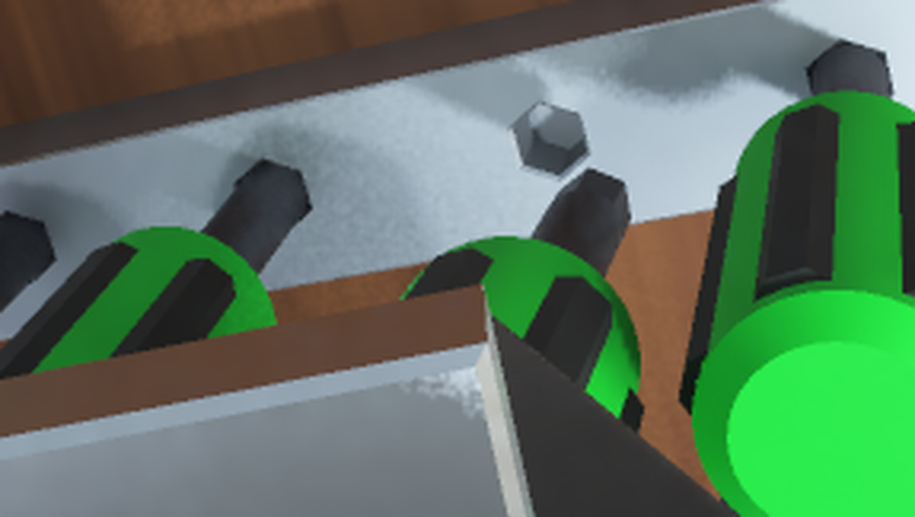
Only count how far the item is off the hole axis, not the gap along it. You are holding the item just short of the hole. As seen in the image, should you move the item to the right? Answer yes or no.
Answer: No

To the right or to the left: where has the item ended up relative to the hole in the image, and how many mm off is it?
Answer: To the right, 7.9 mm

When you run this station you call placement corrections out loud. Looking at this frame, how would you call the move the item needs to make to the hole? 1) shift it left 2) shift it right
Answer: 1

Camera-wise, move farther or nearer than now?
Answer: Farther

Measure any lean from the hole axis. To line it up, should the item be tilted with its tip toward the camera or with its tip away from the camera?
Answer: Tilt it 4° with its tip toward the camera.

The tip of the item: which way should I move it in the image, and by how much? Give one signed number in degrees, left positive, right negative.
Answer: 3°

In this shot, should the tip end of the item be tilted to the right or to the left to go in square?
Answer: It should be tilted to the left.

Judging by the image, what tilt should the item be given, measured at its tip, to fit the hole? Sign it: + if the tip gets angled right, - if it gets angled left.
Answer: -3°
